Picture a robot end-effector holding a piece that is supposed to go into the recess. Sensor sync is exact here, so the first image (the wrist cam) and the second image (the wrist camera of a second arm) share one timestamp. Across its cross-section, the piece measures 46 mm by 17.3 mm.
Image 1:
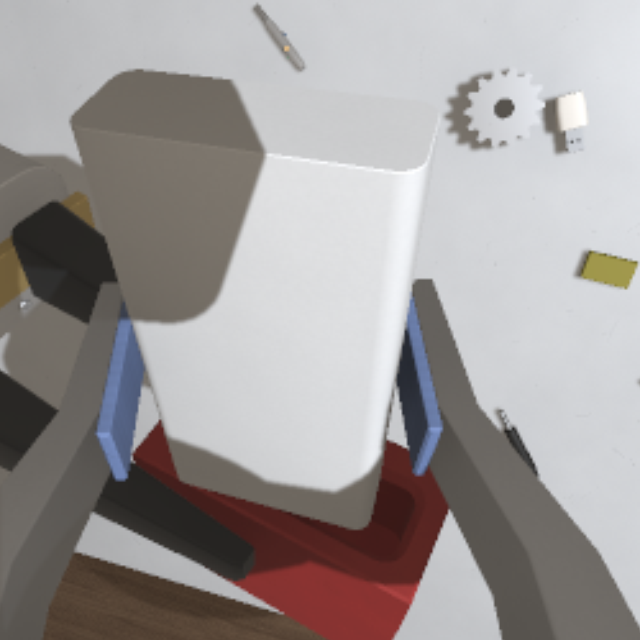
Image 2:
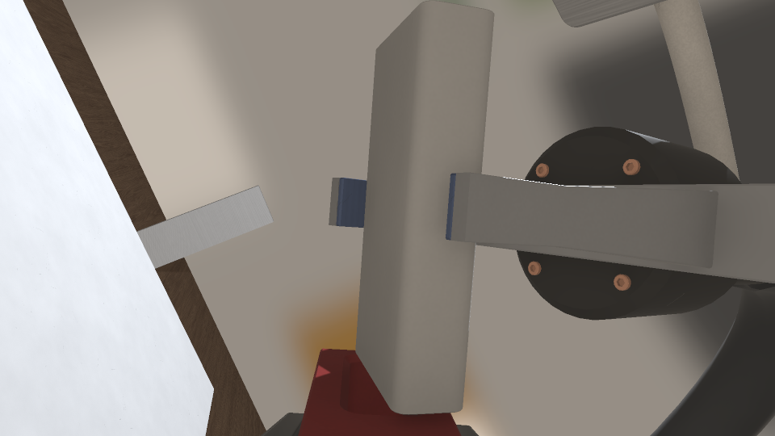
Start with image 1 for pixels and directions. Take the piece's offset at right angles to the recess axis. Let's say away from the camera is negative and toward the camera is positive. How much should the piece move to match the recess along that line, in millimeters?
-1.2 mm
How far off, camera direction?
1.2 mm too close to the camera.
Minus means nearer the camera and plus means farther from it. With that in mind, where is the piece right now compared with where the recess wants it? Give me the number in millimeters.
-1.2 mm
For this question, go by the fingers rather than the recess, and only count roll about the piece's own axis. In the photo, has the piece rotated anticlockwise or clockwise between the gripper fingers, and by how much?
It has rotated 19° clockwise between the fingers.
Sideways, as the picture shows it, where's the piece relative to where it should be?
Too far left
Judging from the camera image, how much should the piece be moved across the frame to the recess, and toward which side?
8.9 mm toward the right
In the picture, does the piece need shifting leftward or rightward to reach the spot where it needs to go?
It needs shifting rightward.
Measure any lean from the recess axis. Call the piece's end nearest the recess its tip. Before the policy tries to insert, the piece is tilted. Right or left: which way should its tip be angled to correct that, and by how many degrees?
Left, 3 degrees
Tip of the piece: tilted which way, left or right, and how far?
3° to the right
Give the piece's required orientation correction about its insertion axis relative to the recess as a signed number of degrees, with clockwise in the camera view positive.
12°
